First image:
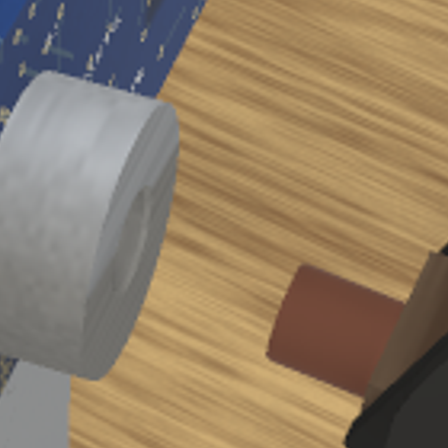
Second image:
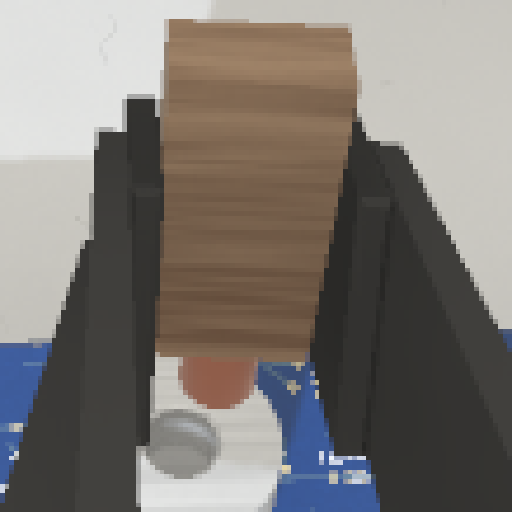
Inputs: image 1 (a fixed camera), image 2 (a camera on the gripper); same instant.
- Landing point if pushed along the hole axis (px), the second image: [208, 443]
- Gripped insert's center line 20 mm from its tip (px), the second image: [241, 199]
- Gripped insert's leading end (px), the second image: [216, 379]
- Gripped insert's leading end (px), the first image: [284, 310]
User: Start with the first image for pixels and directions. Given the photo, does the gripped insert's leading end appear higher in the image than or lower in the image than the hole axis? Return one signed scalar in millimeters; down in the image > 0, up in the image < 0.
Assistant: +1.4
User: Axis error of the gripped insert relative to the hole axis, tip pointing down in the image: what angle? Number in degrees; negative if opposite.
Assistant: -5.7
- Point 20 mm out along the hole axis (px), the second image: [194, 303]
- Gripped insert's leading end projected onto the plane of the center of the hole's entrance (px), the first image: [119, 263]
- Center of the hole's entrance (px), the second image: [181, 440]
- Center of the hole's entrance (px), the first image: [132, 241]
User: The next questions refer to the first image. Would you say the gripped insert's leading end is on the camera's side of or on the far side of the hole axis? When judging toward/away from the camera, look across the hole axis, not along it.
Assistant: Camera's side
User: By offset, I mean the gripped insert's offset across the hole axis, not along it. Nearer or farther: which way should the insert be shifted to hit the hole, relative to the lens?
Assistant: Farther
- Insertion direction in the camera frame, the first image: [-0.93, -0.23, 0.28]
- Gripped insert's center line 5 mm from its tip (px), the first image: [367, 343]
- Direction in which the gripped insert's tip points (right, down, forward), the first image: [-0.91, -0.33, 0.24]
